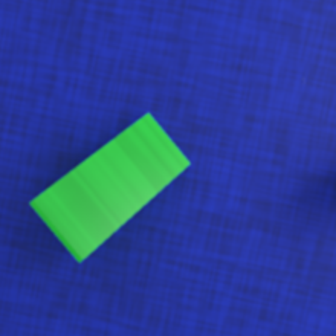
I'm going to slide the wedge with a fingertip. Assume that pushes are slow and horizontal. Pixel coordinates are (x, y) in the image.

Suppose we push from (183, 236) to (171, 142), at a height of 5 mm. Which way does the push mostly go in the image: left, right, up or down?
up

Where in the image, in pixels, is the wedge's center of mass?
(99, 196)

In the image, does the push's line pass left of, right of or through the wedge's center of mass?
Right of it

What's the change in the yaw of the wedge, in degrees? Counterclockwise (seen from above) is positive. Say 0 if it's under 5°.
26
